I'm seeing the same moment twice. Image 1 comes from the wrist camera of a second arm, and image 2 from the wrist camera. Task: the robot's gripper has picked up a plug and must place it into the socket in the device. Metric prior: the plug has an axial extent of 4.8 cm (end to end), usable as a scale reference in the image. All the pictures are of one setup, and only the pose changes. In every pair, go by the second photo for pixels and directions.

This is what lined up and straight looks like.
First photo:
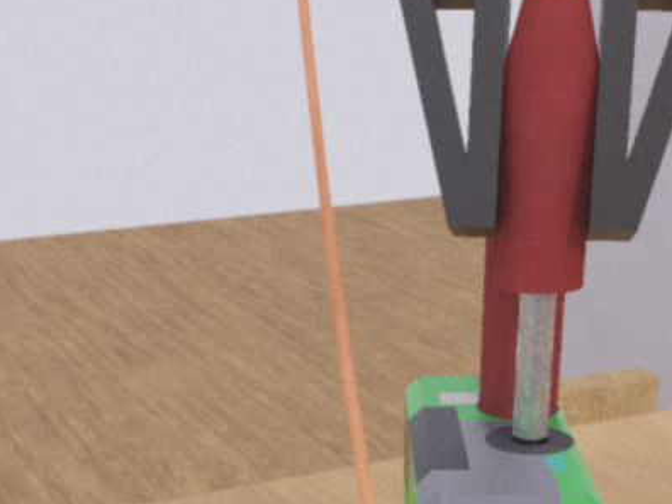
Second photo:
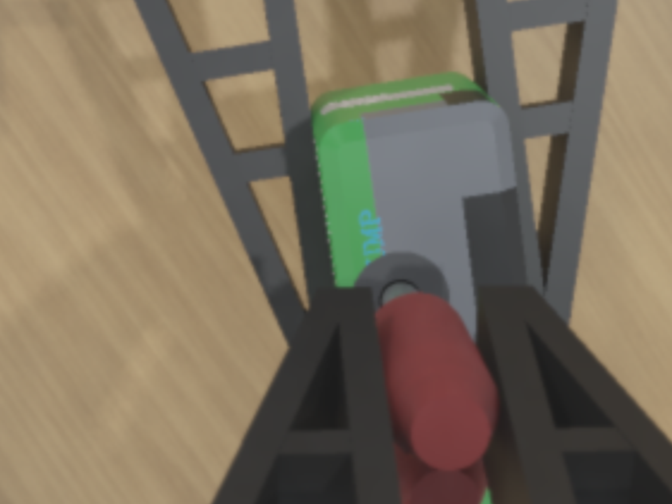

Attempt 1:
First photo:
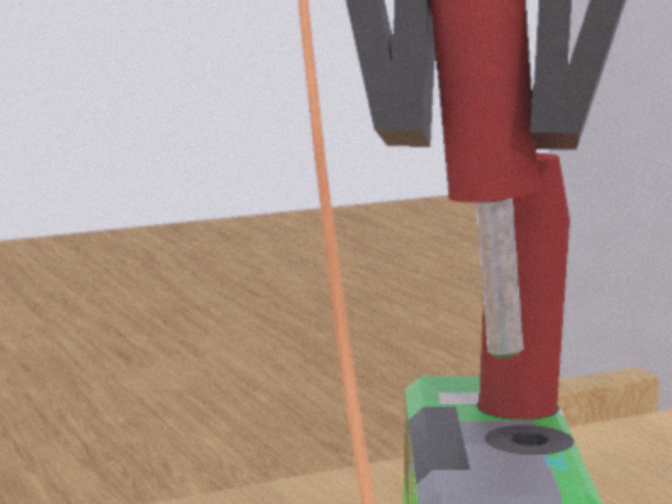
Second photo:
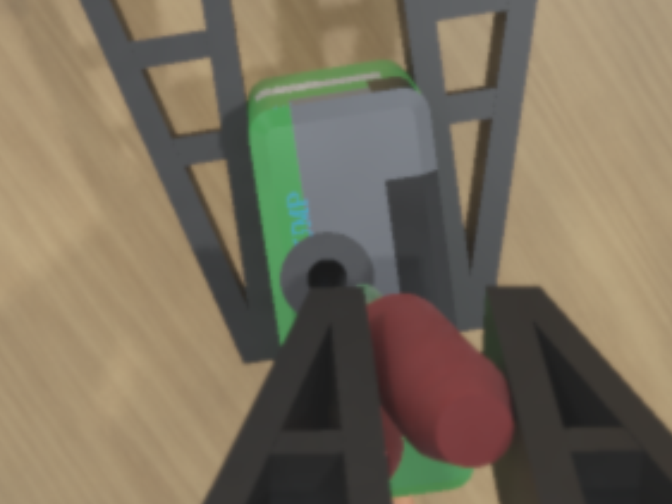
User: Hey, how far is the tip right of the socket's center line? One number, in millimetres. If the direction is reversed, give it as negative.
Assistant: +3.2
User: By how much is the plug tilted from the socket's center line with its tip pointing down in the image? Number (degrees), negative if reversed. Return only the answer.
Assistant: +1
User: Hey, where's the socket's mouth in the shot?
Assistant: (327, 278)

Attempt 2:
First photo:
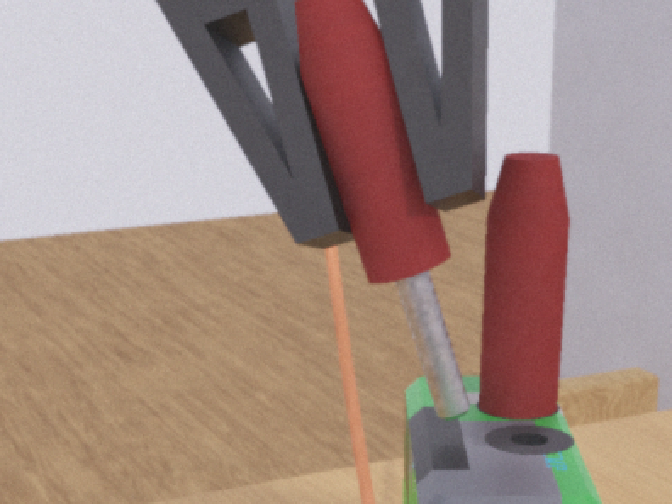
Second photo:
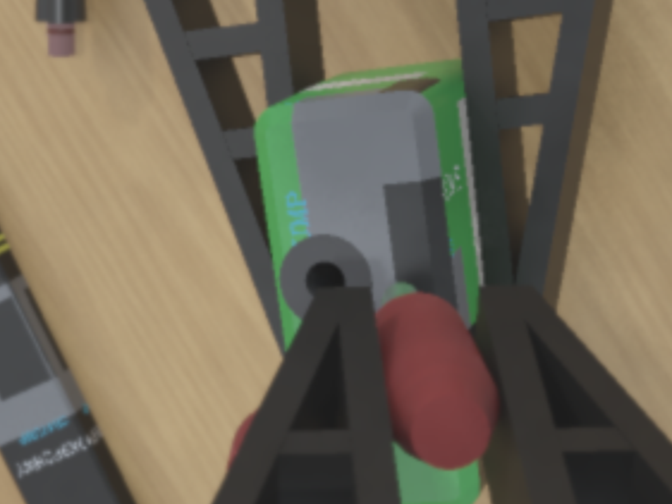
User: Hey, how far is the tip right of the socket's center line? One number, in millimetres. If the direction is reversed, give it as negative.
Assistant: +8.8
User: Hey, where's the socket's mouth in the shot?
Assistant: (325, 281)

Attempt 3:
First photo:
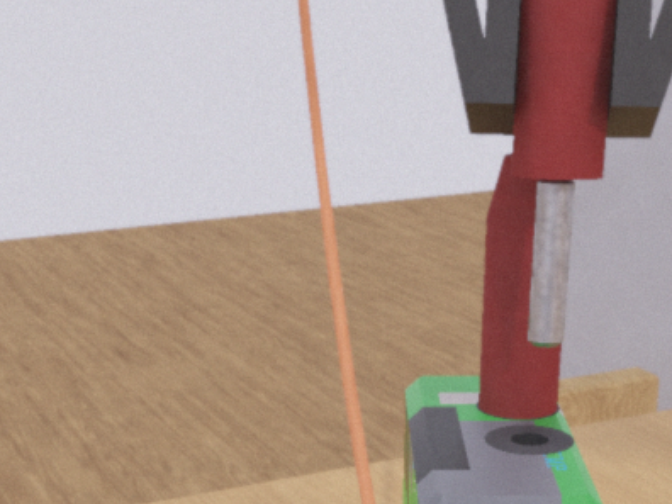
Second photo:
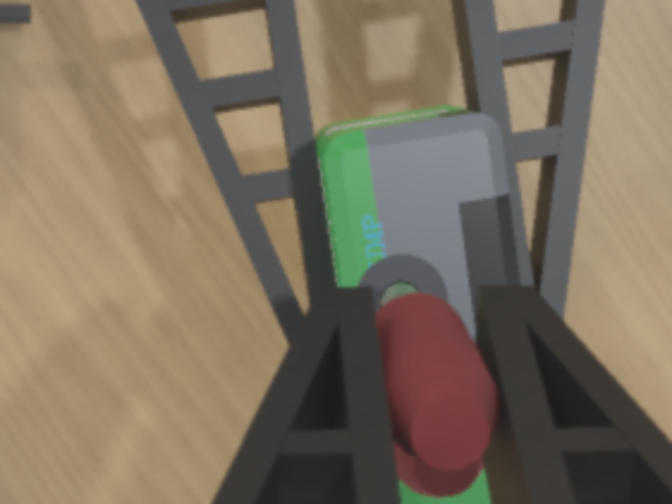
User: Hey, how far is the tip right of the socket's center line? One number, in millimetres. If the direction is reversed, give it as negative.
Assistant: -1.2
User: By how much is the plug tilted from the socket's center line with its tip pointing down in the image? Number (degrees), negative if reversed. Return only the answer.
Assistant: -5
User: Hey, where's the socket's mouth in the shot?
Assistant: (401, 300)
